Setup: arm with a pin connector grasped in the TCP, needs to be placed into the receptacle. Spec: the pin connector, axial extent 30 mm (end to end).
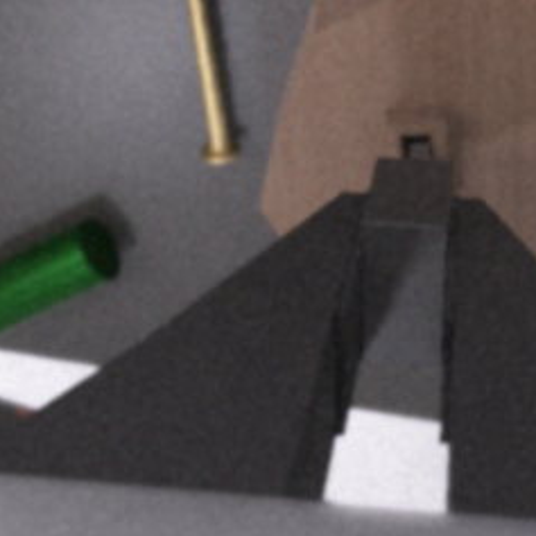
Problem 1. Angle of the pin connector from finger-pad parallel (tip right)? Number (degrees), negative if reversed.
0
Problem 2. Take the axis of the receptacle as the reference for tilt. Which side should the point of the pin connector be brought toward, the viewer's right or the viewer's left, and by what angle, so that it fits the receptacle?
The viewer's left, 6°
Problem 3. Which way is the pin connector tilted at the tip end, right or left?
Right
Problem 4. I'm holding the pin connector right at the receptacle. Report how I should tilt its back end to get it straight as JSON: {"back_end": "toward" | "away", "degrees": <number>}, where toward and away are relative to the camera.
{"back_end": "away", "degrees": 7}
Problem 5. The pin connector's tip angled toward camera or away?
away
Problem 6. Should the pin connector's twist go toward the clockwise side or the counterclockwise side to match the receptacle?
counterclockwise
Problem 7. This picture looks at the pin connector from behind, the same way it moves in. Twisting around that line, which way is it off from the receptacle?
Clockwise.
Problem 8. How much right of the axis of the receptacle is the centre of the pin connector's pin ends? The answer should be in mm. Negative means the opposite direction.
0
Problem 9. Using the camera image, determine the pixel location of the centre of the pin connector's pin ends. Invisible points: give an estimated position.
[419, 179]
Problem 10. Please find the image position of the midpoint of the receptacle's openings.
[419, 175]
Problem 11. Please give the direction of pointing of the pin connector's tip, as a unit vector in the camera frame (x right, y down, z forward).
[0.11, -0.35, 0.93]
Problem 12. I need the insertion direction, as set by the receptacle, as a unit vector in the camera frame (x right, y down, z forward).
[0.00, -0.46, 0.89]
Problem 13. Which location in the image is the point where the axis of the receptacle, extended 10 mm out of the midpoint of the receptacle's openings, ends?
[423, 215]
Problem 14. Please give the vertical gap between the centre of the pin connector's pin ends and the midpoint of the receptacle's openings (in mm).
1
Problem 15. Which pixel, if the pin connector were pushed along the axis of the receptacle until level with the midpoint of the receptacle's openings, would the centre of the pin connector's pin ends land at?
[419, 176]
